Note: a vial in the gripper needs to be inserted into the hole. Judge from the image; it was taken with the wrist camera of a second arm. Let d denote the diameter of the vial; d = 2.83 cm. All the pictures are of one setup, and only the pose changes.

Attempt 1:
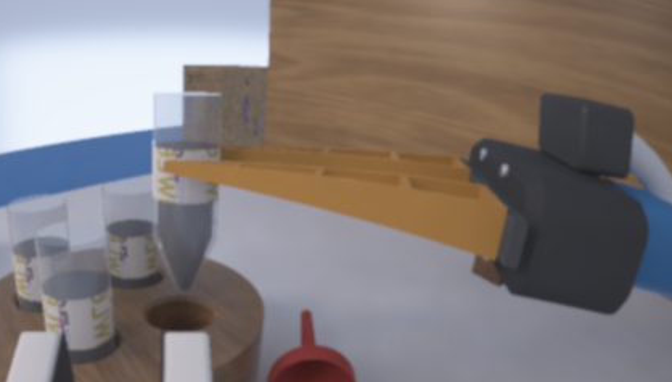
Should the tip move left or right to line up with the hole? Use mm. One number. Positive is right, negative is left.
-1.7
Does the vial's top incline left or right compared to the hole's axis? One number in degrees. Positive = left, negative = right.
0
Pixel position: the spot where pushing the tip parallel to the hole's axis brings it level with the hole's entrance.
(183, 307)

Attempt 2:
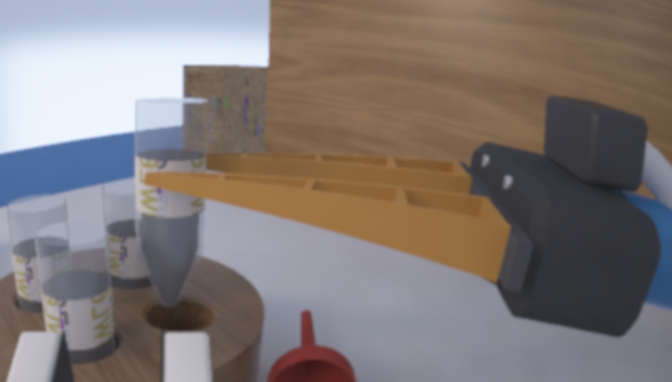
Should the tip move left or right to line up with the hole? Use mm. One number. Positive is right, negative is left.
4.9
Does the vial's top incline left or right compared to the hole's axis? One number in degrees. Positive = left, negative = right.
-1
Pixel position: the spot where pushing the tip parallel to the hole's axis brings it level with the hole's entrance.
(169, 319)
